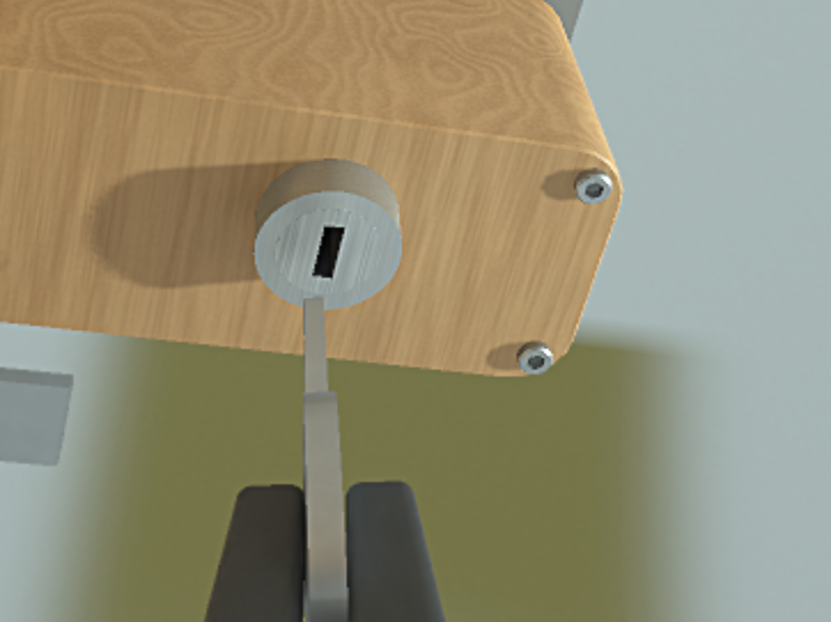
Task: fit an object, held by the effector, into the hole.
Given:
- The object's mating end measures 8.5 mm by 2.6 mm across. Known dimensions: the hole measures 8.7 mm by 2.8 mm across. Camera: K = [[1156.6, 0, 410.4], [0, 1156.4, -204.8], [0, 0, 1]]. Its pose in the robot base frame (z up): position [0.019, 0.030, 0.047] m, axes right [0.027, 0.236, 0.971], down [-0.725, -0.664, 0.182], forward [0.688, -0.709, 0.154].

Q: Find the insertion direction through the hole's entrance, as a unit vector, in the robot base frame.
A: [0.89, -0.45, 0.00]
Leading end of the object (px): x=312, y=304
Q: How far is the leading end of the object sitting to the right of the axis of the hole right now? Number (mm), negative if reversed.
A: -2
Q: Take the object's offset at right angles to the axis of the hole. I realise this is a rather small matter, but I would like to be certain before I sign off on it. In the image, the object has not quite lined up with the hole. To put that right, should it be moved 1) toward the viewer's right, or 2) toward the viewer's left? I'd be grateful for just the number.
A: 1
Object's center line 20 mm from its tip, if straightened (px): x=313, y=435
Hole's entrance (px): x=328, y=251
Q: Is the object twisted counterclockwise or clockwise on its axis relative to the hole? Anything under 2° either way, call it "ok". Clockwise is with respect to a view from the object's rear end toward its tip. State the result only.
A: Counterclockwise
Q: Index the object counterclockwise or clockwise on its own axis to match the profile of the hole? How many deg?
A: 11° clockwise
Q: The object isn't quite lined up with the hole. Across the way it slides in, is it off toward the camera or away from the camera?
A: away
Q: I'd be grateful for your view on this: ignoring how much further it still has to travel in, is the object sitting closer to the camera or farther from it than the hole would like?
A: farther
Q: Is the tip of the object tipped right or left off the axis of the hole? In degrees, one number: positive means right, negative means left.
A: -2
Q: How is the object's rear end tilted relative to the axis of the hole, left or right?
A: Right
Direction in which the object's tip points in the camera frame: [-0.11, -0.41, 0.91]
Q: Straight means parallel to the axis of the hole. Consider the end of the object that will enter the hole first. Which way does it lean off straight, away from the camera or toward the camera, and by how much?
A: Toward the camera, 4°
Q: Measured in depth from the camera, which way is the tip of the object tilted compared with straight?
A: Toward the camera
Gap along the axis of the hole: 6 mm
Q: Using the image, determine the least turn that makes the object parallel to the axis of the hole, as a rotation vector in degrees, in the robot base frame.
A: [-1, -2, -3]
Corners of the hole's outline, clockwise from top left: x=324, y=225, x=345, y=227, x=332, y=278, x=312, y=275
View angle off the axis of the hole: 42°
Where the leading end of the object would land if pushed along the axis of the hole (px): x=312, y=270
